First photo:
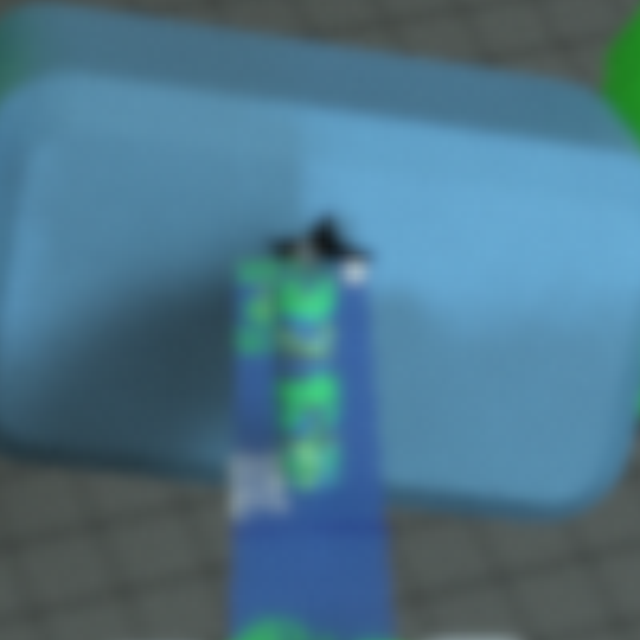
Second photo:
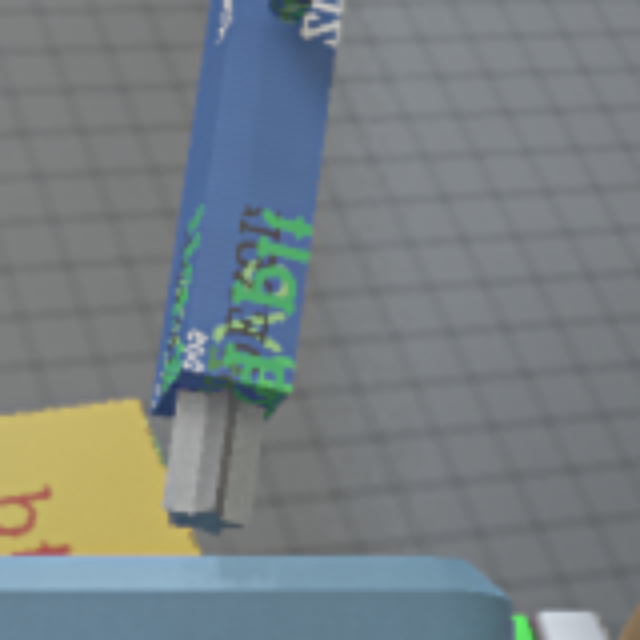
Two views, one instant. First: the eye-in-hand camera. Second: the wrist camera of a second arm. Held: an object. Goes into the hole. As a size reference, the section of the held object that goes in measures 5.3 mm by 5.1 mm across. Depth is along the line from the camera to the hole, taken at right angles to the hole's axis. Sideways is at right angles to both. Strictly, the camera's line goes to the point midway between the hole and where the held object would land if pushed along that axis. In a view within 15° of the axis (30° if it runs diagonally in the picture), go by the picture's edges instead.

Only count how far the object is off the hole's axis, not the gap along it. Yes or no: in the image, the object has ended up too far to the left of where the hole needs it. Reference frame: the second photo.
No

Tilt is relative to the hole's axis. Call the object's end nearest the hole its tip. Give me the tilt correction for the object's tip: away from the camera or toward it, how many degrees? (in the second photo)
Away from the camera, 4°

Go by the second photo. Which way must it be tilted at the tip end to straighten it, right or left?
right

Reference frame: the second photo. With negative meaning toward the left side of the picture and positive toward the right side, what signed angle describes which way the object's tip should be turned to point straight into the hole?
+8°
